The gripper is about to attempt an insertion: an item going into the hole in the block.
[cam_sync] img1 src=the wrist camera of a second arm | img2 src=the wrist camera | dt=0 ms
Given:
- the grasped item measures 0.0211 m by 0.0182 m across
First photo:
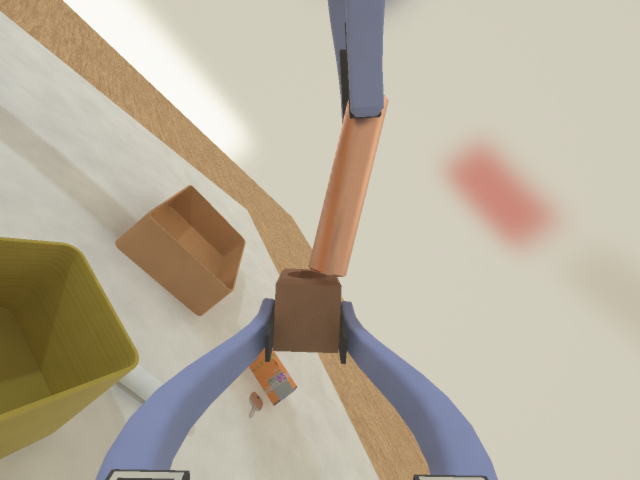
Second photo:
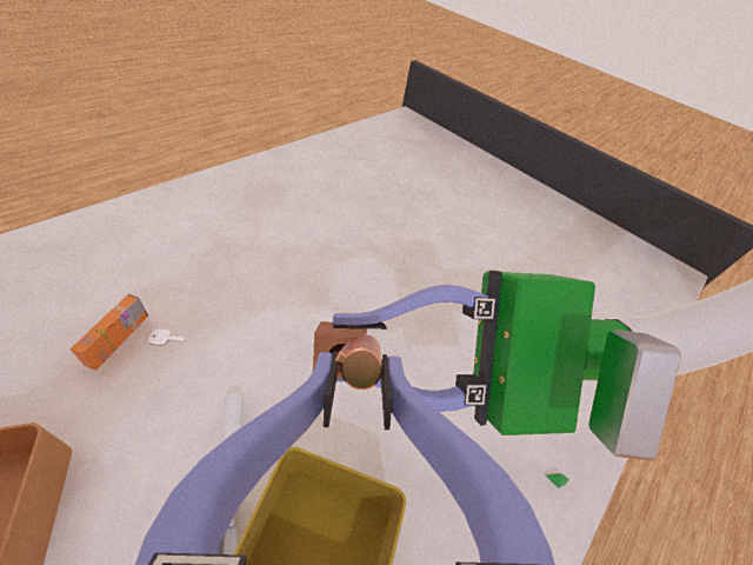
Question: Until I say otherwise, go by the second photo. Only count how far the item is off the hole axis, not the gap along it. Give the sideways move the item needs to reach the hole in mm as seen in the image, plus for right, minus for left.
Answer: -15.1 mm
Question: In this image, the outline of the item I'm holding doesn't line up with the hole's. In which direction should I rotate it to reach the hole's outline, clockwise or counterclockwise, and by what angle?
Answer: Counterclockwise, 24°.
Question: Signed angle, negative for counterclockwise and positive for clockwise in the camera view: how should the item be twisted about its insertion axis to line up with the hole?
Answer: -24°
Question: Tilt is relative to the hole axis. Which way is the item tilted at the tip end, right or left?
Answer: Right
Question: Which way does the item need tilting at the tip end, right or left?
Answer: Left
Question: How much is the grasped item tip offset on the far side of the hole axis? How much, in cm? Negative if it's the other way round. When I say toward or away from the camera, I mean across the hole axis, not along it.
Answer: -1.03
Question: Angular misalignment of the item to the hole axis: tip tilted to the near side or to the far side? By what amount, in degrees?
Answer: Far side, 11°
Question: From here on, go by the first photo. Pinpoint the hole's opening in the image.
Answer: (307, 274)
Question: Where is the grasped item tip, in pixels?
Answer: (326, 272)
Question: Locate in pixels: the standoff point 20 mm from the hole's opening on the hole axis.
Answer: (308, 236)
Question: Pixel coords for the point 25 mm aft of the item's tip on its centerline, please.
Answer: (339, 220)
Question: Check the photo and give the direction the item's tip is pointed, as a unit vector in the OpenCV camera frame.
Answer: [-0.23, 0.97, 0.03]
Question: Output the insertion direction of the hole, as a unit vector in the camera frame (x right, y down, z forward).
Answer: [-0.05, 1.00, 0.07]
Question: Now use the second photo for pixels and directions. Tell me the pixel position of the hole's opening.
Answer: (342, 358)
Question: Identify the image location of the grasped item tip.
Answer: (366, 348)
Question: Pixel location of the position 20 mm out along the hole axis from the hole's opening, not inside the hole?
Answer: (339, 368)
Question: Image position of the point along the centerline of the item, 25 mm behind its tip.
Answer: (365, 353)
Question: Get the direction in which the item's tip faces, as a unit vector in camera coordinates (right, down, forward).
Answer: [0.00, 0.07, 1.00]
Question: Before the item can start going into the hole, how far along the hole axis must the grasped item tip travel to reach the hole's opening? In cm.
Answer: 0.45 cm
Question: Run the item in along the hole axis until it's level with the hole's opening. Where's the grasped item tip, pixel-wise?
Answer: (366, 346)
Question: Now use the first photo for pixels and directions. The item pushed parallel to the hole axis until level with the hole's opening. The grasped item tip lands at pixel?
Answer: (326, 281)
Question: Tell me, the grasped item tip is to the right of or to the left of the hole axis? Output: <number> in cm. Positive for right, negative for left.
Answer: 0.96
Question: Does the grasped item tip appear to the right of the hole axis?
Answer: Yes
